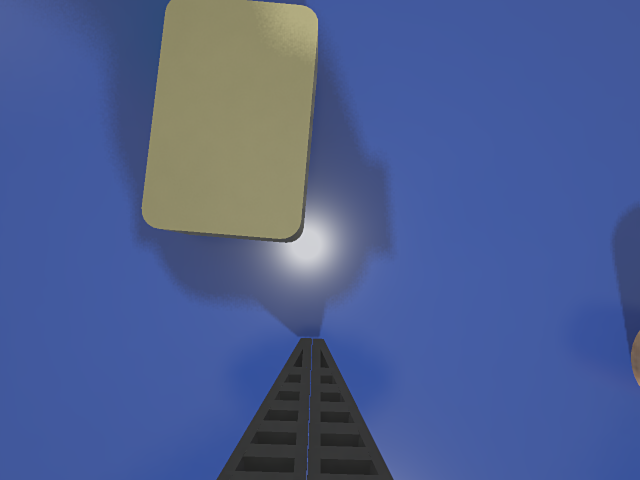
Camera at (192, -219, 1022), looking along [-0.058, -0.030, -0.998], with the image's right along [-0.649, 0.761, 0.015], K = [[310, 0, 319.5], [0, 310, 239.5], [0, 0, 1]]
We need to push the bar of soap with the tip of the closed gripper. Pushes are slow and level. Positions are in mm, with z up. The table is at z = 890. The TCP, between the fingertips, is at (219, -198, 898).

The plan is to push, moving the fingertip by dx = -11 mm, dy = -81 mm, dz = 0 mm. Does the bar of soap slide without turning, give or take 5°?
No.

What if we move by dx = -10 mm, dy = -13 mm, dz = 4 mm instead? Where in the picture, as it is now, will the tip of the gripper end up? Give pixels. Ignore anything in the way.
(301, 308)

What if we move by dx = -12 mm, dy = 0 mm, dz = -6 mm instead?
(330, 322)
